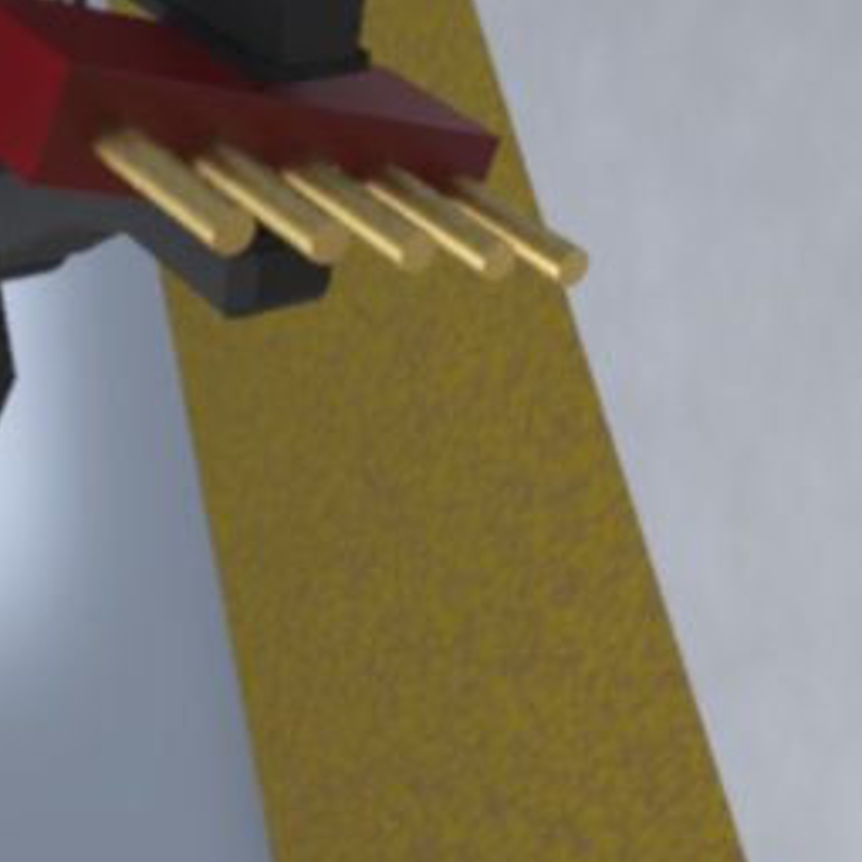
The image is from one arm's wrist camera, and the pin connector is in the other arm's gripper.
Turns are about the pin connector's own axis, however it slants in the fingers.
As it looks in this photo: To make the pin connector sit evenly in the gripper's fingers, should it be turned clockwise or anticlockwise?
anticlockwise
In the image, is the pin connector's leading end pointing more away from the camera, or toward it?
toward
